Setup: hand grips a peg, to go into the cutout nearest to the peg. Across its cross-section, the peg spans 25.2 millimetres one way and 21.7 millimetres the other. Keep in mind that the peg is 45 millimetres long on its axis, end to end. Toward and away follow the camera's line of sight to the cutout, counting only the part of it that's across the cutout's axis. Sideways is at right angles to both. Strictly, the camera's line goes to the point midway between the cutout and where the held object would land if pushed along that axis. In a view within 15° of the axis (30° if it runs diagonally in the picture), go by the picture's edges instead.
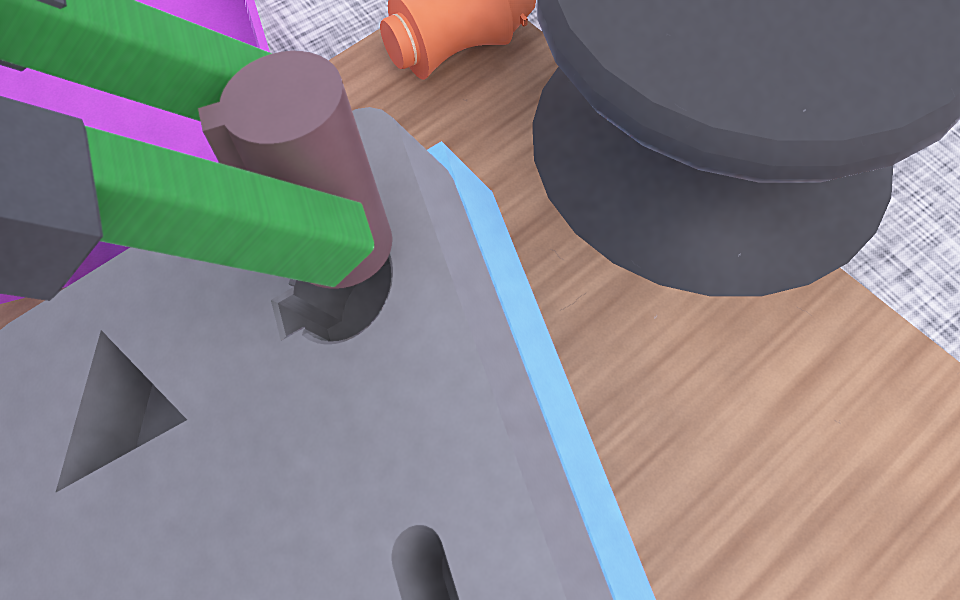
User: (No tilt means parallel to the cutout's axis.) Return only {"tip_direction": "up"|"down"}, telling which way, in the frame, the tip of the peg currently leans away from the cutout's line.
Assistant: {"tip_direction": "down"}

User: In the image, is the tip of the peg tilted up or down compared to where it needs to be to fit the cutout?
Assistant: down

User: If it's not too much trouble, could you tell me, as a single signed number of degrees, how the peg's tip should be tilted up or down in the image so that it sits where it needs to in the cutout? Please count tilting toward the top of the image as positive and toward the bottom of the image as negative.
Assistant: +20°

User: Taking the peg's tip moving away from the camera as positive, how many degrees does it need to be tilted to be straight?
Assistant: -8°

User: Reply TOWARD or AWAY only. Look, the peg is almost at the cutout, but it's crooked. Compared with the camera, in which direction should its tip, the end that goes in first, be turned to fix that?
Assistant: TOWARD

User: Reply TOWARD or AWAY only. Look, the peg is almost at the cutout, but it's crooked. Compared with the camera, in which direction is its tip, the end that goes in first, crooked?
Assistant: AWAY

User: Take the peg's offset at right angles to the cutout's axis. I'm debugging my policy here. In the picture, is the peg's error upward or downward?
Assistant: Upward

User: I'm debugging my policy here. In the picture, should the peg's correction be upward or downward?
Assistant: Downward
